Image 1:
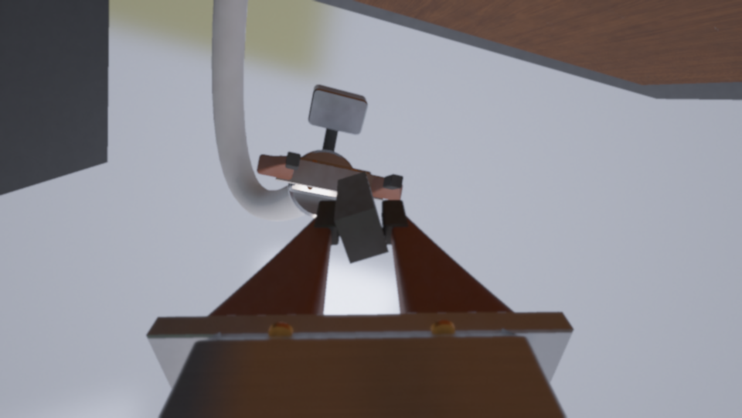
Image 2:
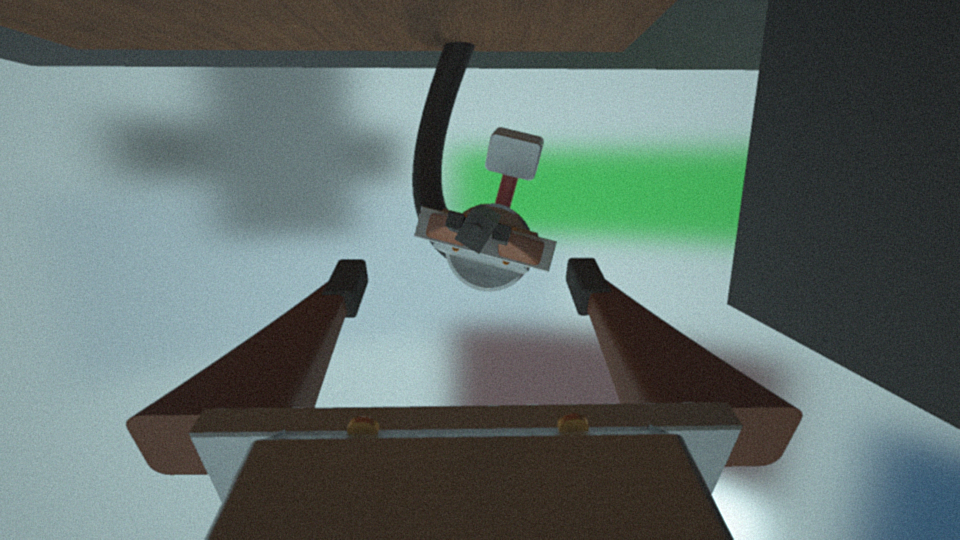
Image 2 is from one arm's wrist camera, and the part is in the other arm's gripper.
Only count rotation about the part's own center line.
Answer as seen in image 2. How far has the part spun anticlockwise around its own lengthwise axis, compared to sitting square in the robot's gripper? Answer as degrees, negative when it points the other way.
-17
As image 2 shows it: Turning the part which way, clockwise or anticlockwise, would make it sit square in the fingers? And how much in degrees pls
17° anticlockwise
